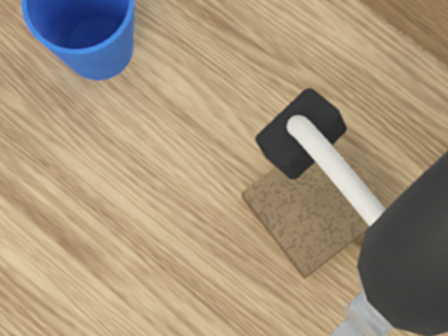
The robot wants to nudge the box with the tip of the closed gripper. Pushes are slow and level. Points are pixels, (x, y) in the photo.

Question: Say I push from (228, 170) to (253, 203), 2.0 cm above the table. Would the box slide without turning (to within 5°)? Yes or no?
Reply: No
